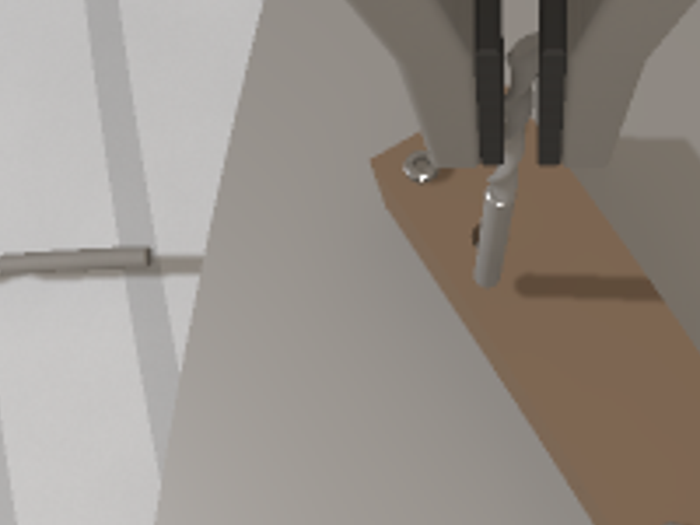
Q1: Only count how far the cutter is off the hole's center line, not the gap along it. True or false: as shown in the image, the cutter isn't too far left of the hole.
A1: False
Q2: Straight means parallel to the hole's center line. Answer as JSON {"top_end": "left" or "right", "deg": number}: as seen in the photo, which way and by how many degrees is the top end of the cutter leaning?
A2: {"top_end": "right", "deg": 7}
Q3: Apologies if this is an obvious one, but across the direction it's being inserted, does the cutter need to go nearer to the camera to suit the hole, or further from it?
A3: further
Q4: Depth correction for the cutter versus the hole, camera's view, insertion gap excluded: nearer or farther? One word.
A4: farther
